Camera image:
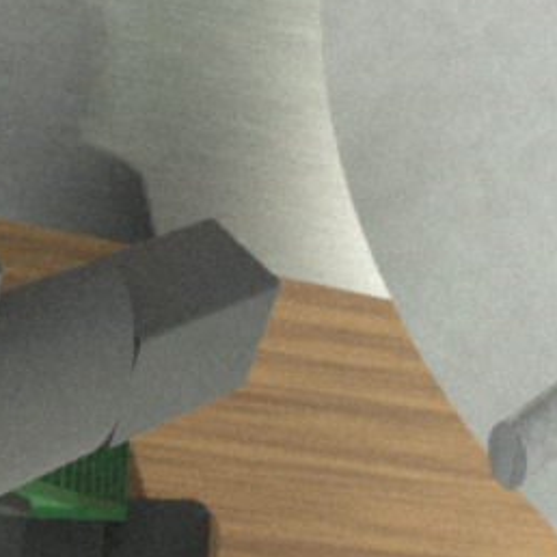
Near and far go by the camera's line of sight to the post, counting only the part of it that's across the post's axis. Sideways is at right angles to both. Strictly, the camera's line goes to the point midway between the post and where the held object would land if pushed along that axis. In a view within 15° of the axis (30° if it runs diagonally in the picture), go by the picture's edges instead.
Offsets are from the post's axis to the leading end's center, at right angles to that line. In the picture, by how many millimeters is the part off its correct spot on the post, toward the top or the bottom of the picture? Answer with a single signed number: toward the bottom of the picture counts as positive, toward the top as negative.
-28.0 mm

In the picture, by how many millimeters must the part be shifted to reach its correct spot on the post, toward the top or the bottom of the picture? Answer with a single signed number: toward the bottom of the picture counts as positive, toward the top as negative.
+28.0 mm

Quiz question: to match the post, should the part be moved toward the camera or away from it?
Toward it

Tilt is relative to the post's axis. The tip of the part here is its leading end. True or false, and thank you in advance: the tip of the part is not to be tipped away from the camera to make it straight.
True

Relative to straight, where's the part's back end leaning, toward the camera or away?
It's leaning toward the camera.

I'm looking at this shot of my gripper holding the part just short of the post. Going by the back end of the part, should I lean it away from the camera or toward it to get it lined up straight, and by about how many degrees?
Away from the camera, 13°

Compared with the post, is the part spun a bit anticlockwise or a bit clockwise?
clockwise

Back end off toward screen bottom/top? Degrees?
Toward screen top, 5°

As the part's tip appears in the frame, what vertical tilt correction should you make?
Tip tilted up

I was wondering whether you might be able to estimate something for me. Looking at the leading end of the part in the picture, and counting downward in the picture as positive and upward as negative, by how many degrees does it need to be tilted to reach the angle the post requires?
-5°
